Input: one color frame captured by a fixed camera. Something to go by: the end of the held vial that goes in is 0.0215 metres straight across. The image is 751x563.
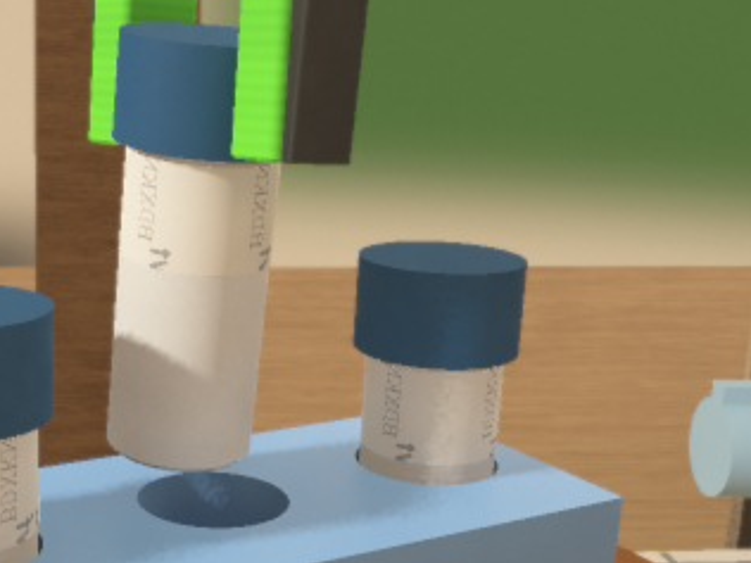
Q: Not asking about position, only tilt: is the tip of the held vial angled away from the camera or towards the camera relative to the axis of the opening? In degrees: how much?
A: away, 3°
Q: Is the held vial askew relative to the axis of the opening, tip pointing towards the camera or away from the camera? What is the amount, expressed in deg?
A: away, 3°
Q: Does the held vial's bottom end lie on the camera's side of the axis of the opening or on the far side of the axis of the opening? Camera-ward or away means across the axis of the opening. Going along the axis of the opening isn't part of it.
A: far side
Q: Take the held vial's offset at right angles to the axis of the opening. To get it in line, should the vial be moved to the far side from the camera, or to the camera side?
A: To the camera side, 2.2 mm.
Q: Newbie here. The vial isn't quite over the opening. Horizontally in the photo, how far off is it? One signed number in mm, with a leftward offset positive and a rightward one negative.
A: +5.5 mm
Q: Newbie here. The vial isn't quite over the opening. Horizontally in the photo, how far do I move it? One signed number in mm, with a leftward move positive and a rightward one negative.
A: -5.5 mm
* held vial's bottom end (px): (177, 445)
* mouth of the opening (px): (213, 498)
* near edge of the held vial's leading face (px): (176, 471)
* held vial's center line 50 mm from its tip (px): (207, 111)
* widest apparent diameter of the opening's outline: 152 px
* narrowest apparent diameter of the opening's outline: 56 px
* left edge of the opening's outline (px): (136, 496)
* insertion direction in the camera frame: [-0.02, 0.96, 0.28]
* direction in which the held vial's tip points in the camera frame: [-0.07, 0.94, 0.34]
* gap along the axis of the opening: 7.4 mm
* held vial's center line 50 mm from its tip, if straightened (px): (186, 107)
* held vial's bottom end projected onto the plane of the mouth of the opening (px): (176, 492)
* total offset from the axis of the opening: 5.9 mm
